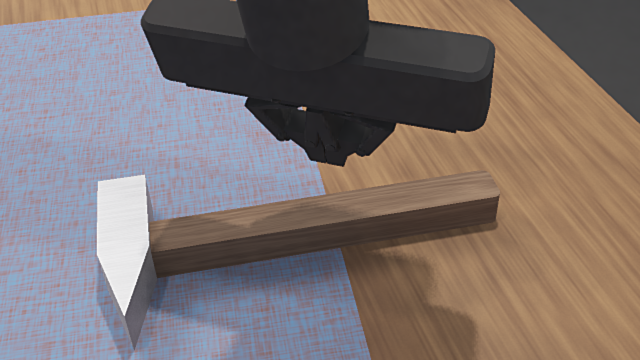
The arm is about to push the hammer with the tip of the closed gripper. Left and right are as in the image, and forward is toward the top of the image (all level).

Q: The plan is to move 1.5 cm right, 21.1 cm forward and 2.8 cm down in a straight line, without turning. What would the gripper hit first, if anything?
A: Nothing
